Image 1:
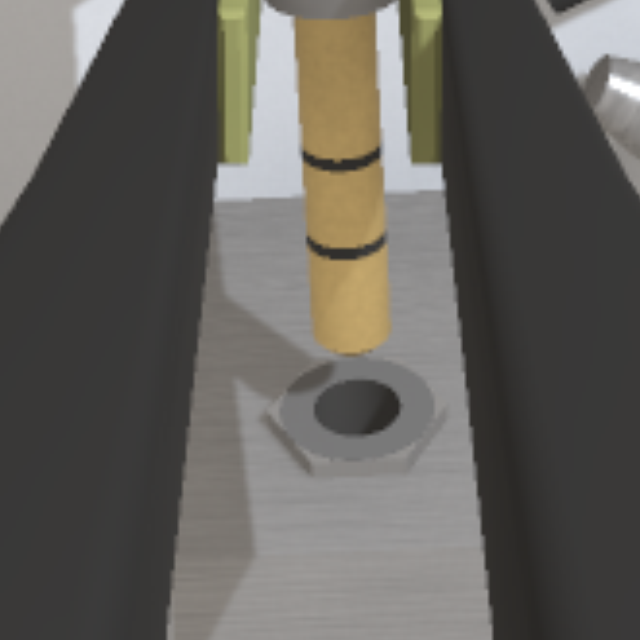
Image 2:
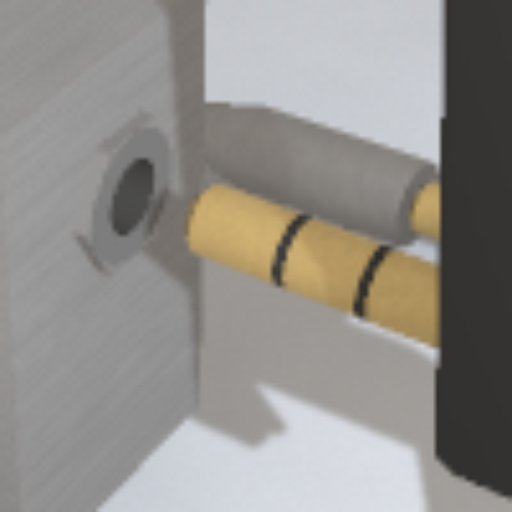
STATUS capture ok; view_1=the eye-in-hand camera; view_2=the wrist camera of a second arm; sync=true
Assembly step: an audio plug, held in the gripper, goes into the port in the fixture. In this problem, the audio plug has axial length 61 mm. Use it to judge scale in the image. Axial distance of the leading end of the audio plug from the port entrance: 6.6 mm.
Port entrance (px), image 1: (357, 407)
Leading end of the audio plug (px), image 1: (352, 339)
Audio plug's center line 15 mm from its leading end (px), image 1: (342, 169)
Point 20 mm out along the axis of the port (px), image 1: (344, 188)
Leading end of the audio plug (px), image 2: (198, 215)
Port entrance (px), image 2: (132, 196)
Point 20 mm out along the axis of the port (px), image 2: (338, 268)
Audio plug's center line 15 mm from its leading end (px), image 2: (356, 275)
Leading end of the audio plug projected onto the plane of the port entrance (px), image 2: (133, 192)
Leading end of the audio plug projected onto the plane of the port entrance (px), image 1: (356, 410)
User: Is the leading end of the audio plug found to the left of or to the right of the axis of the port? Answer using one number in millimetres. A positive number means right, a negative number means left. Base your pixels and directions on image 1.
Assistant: 0
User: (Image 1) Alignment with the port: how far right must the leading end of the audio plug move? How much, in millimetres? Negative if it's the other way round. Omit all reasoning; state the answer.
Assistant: 0
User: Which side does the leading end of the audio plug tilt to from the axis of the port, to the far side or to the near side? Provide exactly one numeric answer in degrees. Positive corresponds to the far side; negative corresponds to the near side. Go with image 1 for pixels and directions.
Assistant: -2
